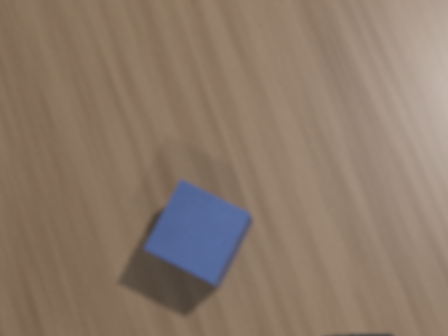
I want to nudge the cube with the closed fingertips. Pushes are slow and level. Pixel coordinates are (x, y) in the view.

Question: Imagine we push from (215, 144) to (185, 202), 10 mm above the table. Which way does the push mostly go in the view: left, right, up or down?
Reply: down

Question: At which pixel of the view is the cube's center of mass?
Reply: (200, 234)

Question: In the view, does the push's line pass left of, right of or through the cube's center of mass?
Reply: Left of it

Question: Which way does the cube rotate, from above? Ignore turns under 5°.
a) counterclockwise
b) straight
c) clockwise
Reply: a
